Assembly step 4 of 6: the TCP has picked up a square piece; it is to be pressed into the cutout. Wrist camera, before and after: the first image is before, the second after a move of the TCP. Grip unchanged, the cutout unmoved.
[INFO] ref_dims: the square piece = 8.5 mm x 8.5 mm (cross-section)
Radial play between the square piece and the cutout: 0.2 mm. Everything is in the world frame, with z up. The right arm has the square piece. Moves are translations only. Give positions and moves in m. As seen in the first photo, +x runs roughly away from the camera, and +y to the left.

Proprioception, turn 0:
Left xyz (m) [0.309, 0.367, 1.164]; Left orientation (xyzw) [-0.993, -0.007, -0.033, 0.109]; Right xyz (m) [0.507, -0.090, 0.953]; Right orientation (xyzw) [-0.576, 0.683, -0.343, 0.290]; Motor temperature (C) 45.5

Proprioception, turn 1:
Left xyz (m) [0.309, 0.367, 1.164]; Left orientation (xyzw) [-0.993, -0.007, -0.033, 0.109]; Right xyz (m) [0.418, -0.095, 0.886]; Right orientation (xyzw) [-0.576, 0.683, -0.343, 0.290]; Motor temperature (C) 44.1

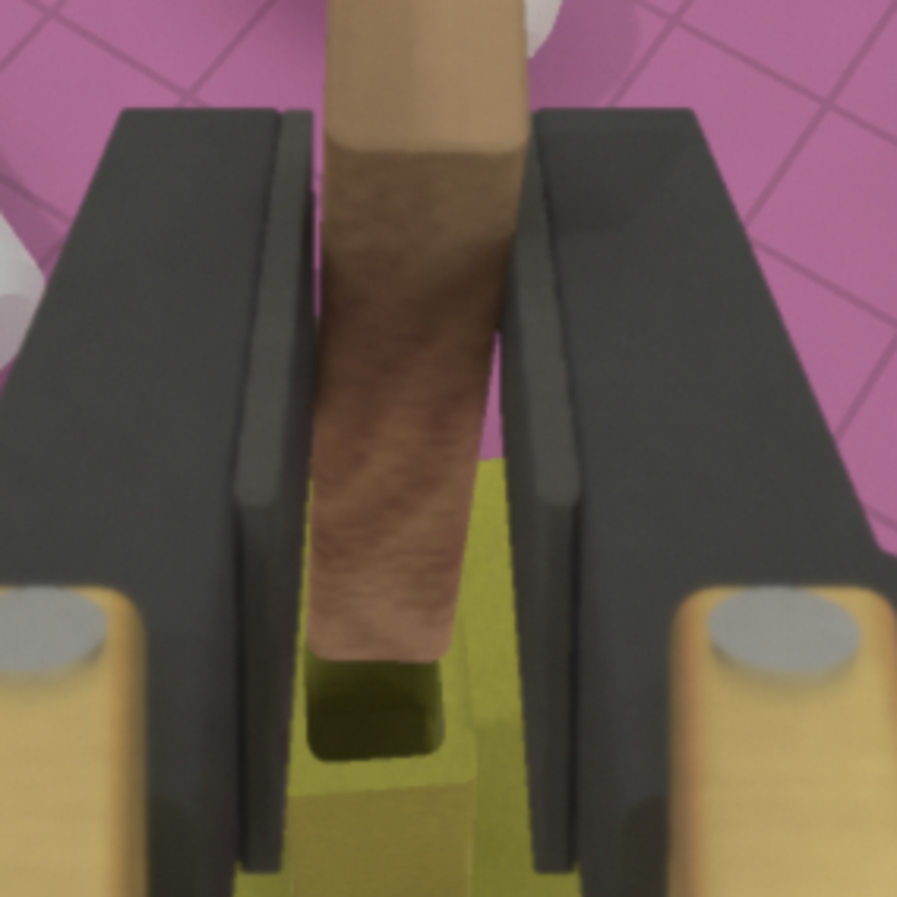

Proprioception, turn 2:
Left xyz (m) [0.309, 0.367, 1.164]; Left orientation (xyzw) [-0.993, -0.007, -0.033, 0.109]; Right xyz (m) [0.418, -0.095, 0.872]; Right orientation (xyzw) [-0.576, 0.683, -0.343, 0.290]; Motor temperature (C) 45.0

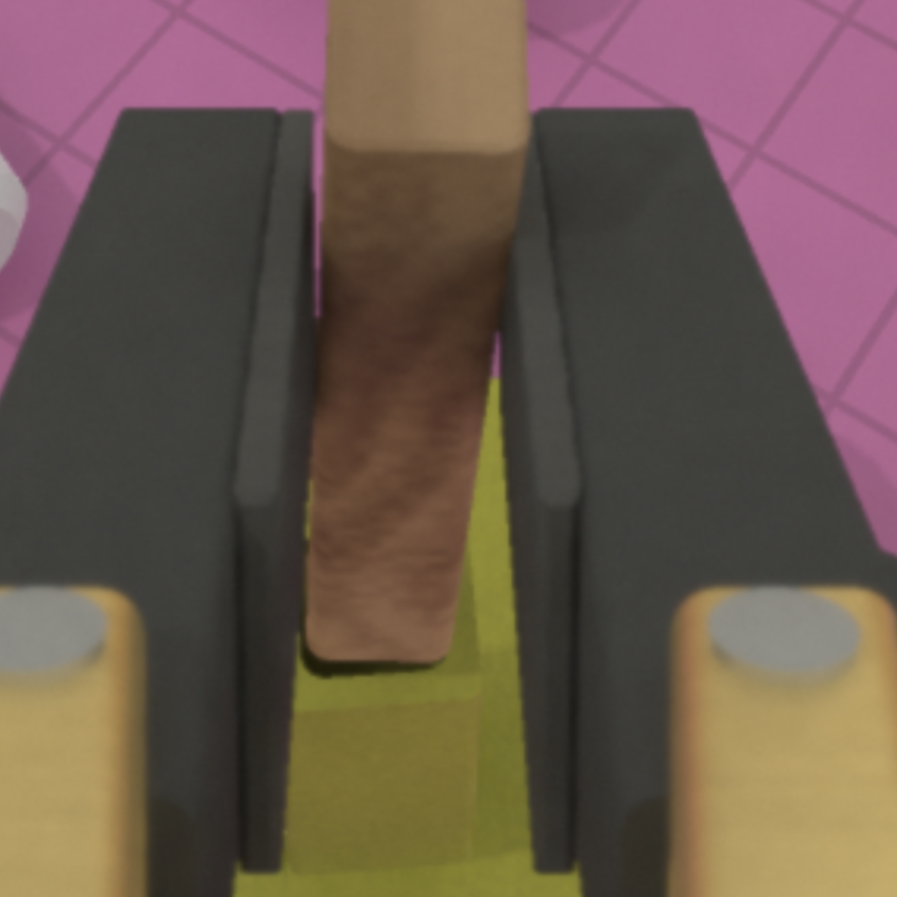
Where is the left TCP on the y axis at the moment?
0.367
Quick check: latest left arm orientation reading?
[-0.993, -0.007, -0.033, 0.109]
